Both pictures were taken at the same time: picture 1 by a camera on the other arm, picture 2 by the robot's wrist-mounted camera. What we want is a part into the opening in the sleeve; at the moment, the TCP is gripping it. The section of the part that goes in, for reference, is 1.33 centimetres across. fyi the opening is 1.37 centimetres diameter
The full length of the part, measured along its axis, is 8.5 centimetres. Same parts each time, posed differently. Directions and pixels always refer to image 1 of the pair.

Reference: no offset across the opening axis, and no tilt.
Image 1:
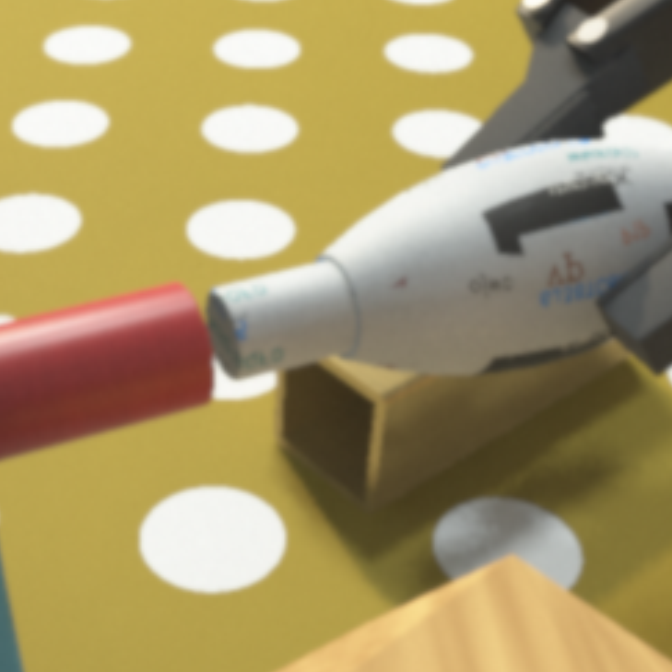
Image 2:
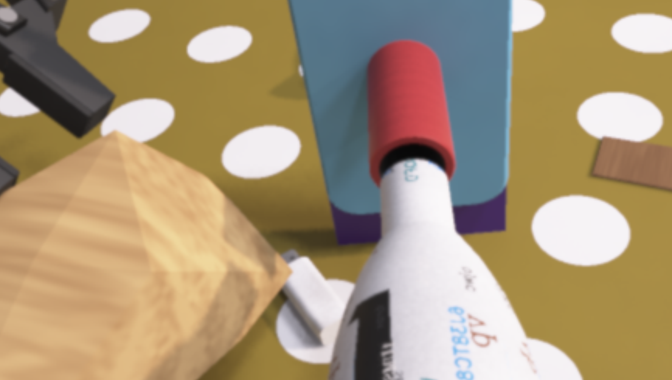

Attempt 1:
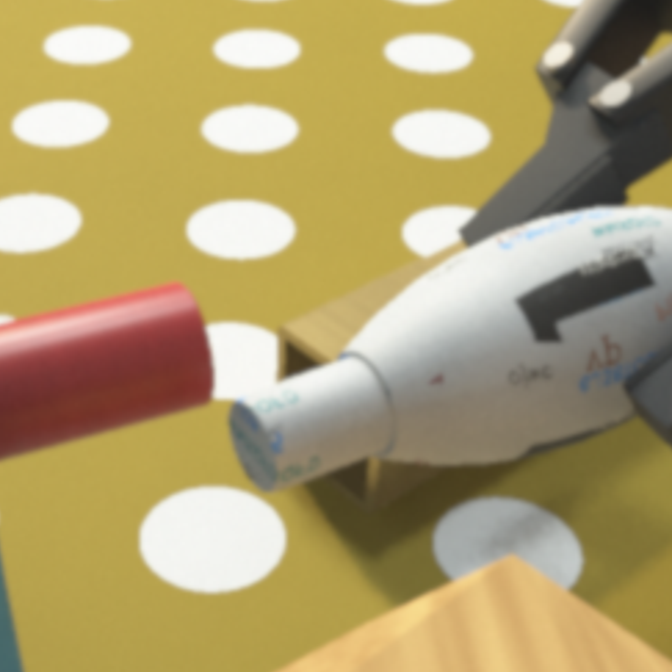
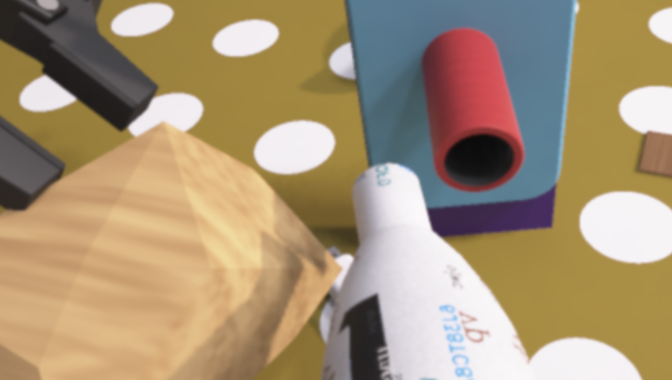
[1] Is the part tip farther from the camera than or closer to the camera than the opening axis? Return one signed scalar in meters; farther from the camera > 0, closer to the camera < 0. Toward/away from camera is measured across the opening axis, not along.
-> -0.0113
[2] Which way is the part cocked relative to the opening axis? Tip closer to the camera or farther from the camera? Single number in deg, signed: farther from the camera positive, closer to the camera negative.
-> -4.4
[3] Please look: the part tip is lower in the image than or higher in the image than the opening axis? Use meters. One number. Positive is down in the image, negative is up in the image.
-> 0.0154
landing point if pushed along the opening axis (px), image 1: x=246, y=448
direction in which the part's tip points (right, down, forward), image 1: [-0.87, 0.34, -0.35]

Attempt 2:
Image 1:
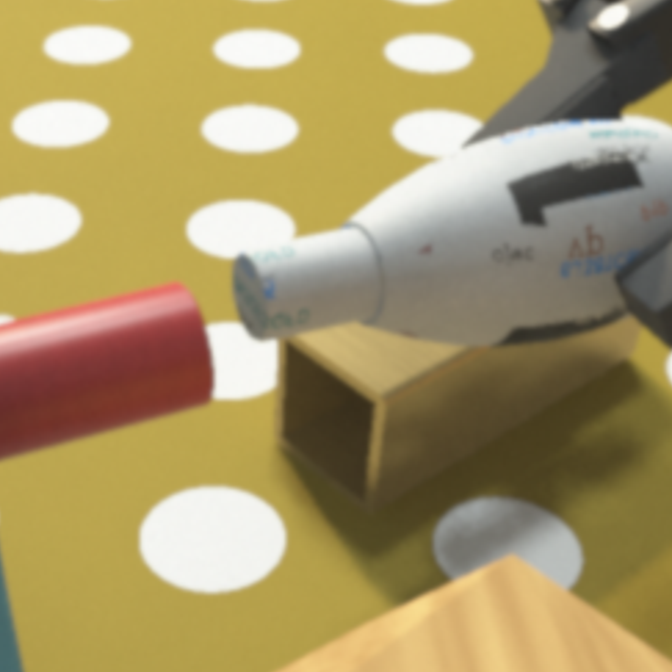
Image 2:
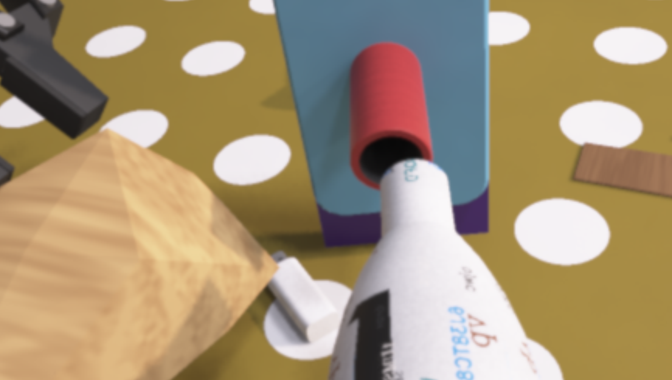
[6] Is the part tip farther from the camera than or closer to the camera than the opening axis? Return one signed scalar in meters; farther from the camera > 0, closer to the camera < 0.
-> 0.0019
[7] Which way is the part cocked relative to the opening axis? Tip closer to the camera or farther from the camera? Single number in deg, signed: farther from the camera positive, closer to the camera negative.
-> -0.9
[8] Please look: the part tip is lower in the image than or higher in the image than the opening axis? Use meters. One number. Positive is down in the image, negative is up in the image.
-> -0.0044
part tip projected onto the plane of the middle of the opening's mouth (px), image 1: x=180, y=313
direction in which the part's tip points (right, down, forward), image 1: [-0.92, 0.25, -0.30]

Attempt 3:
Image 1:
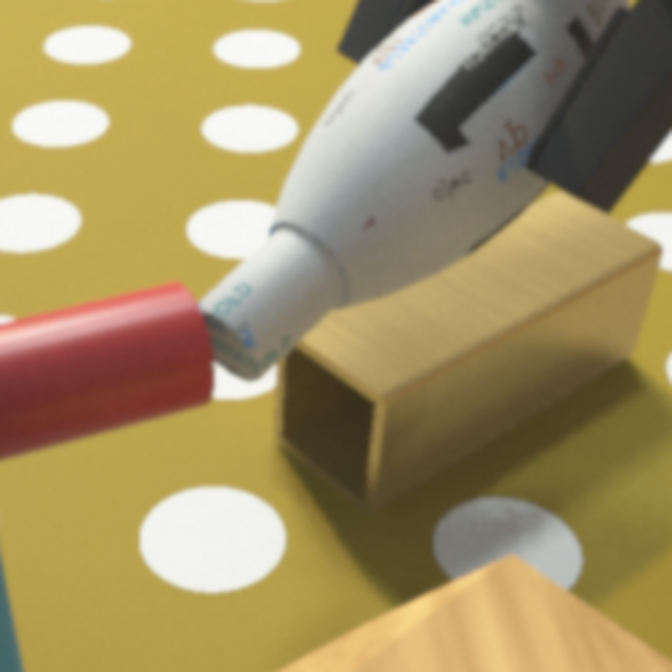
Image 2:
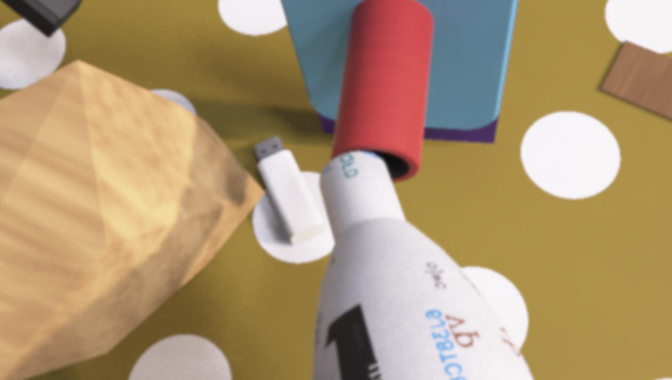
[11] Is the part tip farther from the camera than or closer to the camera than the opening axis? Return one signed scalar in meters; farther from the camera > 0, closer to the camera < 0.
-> -0.0040
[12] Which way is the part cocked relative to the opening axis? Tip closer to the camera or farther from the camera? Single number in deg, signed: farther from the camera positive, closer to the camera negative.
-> -6.9
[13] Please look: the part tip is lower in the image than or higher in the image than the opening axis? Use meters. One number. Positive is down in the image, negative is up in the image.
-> 0.0015
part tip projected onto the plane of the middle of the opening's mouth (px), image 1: x=203, y=352
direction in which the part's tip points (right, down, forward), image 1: [-0.67, 0.68, -0.29]
